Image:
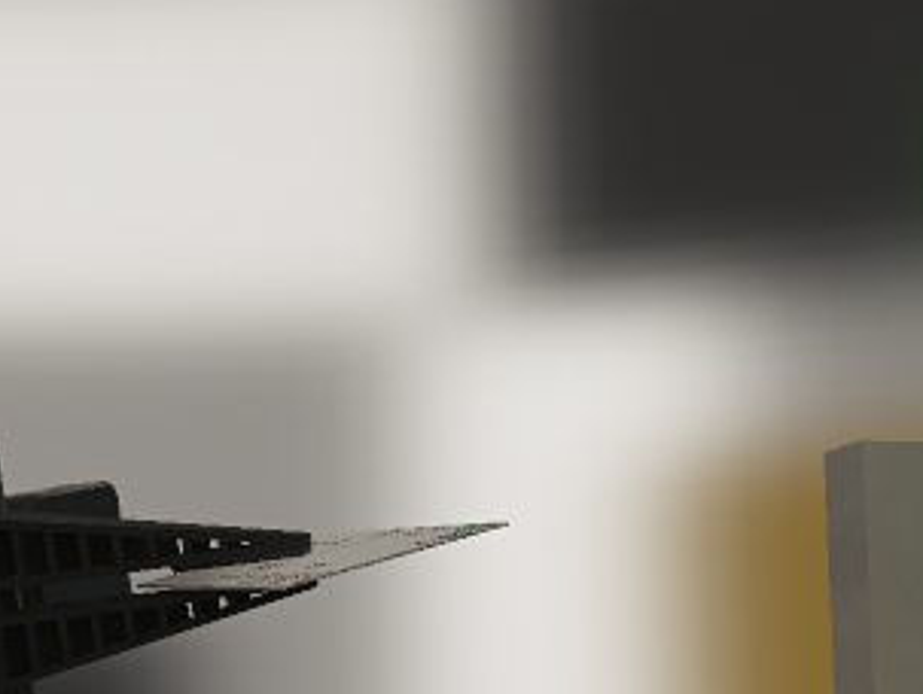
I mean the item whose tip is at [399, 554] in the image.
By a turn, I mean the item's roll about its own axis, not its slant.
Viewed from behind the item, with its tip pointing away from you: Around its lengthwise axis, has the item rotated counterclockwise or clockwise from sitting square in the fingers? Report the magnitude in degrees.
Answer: 5° clockwise
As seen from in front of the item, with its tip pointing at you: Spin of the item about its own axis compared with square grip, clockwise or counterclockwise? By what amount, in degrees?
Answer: 5° counterclockwise
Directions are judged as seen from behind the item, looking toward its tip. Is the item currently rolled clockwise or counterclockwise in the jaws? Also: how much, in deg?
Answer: 5° clockwise
